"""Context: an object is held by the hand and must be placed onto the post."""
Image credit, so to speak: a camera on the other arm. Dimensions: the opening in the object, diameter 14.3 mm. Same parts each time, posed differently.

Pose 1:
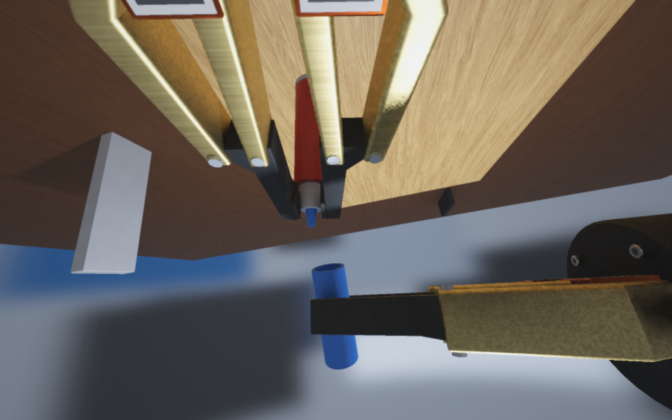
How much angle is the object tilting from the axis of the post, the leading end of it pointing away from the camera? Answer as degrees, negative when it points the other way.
-18
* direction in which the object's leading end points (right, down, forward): [-0.15, -0.99, 0.01]
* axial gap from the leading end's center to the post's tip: 23 mm

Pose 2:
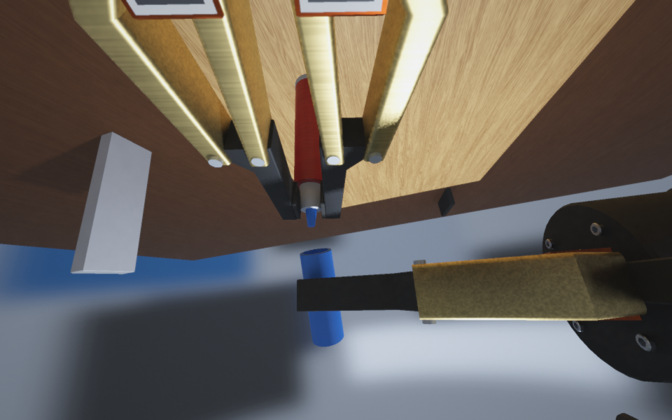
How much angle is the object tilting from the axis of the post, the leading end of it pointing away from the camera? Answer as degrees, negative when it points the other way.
-18
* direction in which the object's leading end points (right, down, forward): [-0.15, -0.99, 0.00]
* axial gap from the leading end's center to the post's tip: 14 mm

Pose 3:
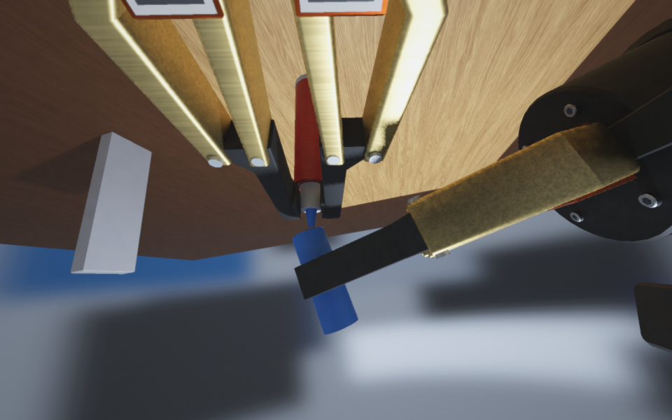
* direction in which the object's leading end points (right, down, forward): [-0.37, -0.89, 0.29]
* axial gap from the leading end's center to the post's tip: 5 mm

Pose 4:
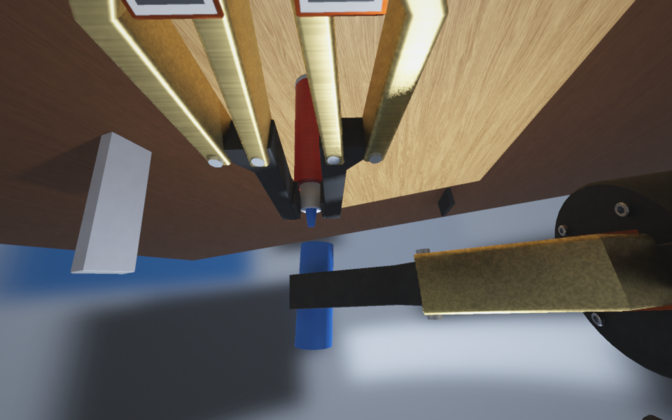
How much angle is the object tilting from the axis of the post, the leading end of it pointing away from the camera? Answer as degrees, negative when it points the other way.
0
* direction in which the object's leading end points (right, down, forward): [0.01, -0.94, 0.33]
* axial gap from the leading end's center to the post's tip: 11 mm

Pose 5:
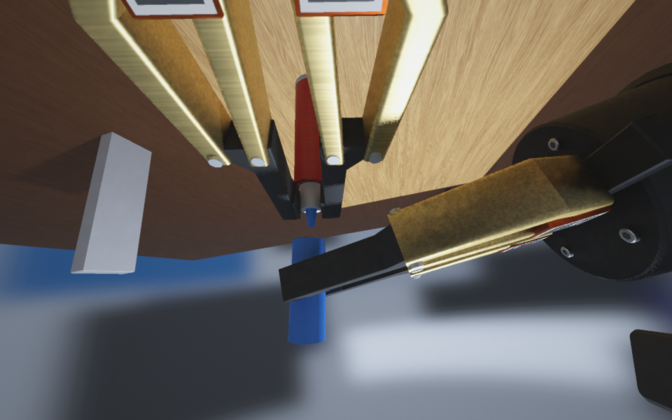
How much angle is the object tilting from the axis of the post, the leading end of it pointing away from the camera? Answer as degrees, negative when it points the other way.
-1
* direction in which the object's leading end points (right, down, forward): [-0.01, -0.95, 0.32]
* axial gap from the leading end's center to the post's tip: 8 mm

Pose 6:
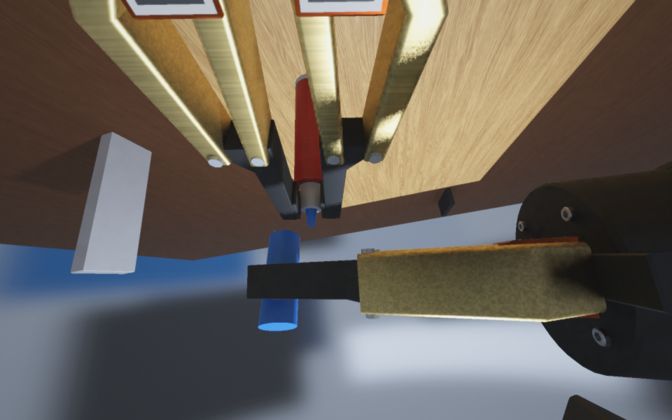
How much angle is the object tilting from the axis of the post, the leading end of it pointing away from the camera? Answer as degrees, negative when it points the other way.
19
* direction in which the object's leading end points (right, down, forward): [-0.06, -0.79, 0.61]
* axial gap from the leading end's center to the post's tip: 4 mm

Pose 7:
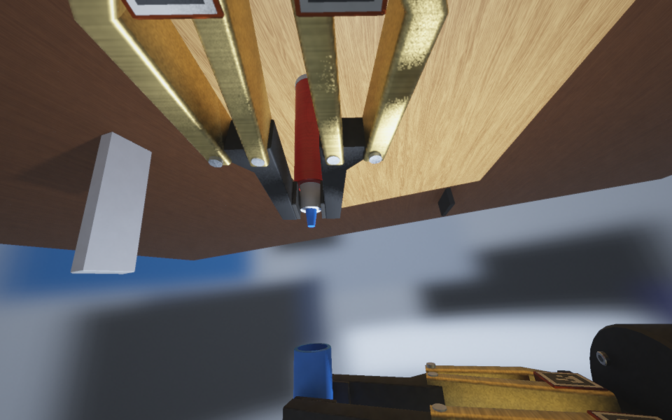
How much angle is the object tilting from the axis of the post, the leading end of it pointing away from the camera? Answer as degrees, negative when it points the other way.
0
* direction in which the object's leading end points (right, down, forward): [-0.05, -0.95, 0.32]
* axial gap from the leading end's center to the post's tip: 60 mm
